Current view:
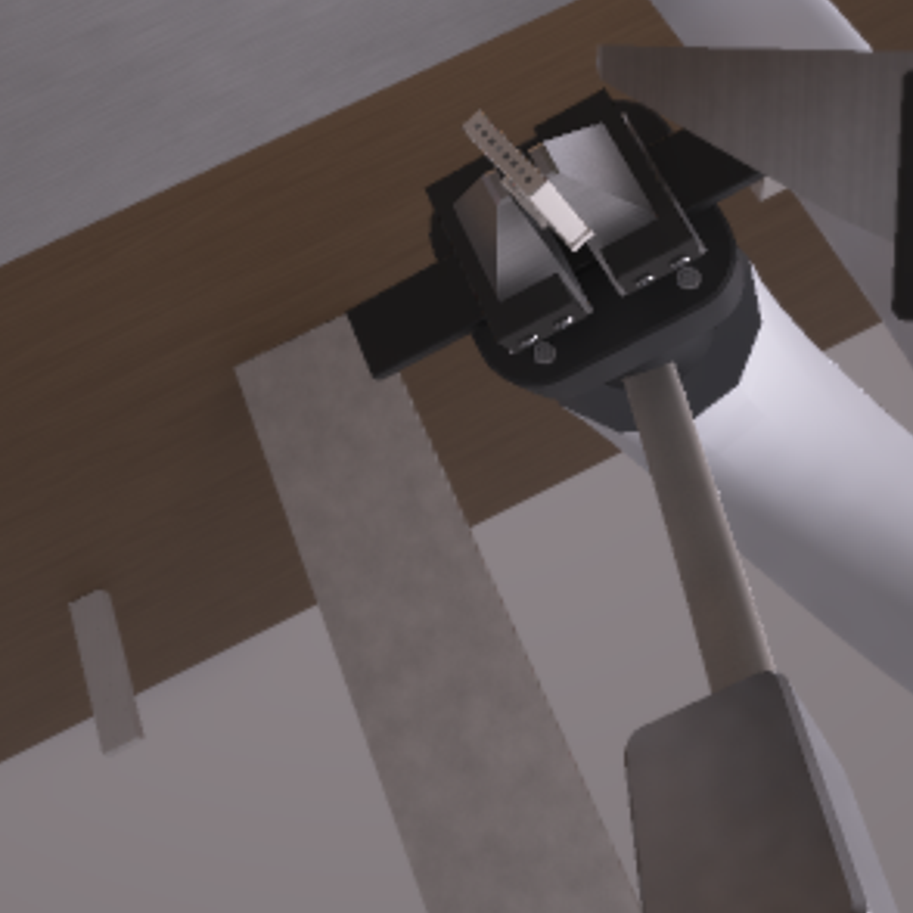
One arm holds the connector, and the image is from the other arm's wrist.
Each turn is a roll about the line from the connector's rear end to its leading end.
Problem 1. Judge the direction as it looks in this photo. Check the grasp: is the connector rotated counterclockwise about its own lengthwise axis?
Yes
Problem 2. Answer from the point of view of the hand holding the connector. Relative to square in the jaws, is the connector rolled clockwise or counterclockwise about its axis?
Clockwise
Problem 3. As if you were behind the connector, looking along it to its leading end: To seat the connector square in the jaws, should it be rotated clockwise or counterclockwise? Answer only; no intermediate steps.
Counterclockwise
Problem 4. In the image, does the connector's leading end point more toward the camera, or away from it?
Toward
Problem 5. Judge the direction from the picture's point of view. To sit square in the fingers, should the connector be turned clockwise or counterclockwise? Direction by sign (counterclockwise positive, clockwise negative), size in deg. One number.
-15
